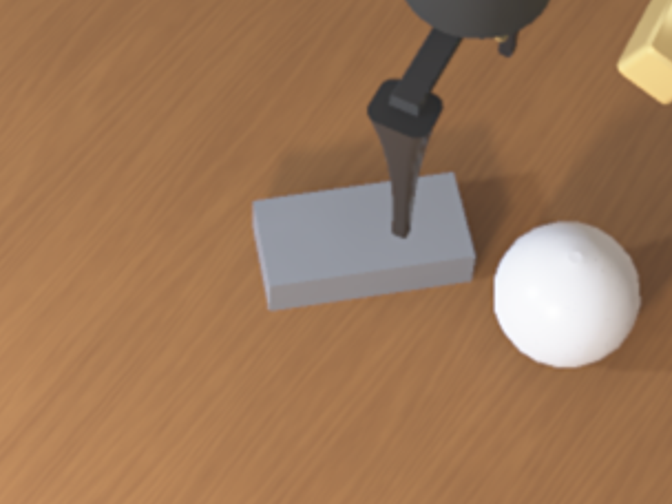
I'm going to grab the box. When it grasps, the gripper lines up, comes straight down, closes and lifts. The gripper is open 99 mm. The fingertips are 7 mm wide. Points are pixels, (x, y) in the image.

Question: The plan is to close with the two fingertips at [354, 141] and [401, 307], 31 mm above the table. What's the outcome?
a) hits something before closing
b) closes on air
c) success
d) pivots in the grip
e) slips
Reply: b
